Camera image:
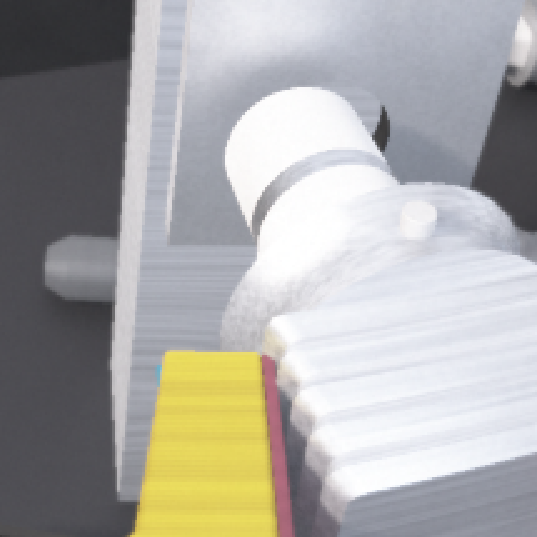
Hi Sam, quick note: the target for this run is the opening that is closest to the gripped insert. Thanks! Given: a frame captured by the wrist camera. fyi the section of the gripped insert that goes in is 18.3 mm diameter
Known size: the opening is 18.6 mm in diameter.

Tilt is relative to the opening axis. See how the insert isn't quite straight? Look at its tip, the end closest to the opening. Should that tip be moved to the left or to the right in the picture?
Right
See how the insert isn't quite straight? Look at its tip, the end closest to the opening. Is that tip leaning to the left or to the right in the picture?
Left
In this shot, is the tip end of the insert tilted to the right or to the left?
It's tilted to the left.
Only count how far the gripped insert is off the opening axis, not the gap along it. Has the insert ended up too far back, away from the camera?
No
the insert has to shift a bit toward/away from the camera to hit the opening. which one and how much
away, 4.8 mm
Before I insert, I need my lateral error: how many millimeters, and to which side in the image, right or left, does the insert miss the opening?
4.1 mm, left
